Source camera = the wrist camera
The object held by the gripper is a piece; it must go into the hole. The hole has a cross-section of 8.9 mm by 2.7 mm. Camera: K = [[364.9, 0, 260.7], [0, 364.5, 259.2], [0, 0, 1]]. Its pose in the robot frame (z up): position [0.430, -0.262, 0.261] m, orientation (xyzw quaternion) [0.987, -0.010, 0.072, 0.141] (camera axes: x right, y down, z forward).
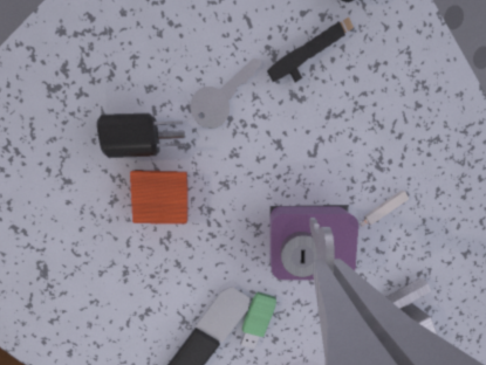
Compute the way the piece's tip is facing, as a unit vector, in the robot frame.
[0.14, 0.18, -0.97]
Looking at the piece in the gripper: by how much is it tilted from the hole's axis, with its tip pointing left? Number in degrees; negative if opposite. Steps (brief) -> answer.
Tip at (312, 220)
50 mm back along its center line: (326, 263)
If it were straight, that would be at (328, 242)
The difference has a component of 0.2 px left
At about 2.46 px/mm, that's 0.2 / 2.46 = 0.1 mm
Its tail end leans asin(0.1 / 50) = 0° that way
Answer: 0
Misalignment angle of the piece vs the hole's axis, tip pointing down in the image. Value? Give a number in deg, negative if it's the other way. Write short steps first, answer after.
Tip at (312, 220)
50 mm back along its center line: (326, 263)
If it were straight, that would be at (328, 242)
The difference has a component of 21.8 px down in the image
At about 2.38 px/mm, that's 21.8 / 2.38 = 9.2 mm
Its tail end leans asin(9.2 / 50) = 11° that way, so its tip points up in the image
Answer: -11
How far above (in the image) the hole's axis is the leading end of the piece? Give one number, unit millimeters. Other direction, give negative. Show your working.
Tip at (312, 220), hole at (302, 256)
Gap along the axis ≈ 24.9 mm
Pushed straight in, it lands at (306, 212)
Its miss has a component of 44.1 px up in the image
Scale that way ≈ 1.61 px/mm
Offset = 44.1 / 1.61 = 27.4 mm
Answer: 27.4
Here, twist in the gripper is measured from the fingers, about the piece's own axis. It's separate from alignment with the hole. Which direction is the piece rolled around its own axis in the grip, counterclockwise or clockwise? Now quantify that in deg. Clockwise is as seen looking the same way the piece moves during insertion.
0 deg
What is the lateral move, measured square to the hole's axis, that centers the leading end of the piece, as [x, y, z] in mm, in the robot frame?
[-1.2, -27.5, -0.2]
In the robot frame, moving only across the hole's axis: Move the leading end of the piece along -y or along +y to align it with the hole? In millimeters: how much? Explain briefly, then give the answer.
Move right ≈ -1.2 mm, along [0.99, 0.00, 0.15]
Move down in the image ≈ 27.5 mm, along [0.00, -1.00, 0.00]
y: -1.2 × 0.0 + 27.5 × -1.0 = -27.5 mm
Answer: 27.5 mm -y
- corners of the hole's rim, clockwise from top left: (300, 250), (305, 250), (304, 263), (300, 263)
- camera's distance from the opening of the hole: 22.8 cm
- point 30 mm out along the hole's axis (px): (309, 272)
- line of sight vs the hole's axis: 17 deg
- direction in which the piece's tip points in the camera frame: [0.00, -0.45, 0.89]
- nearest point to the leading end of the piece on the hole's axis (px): (307, 269)
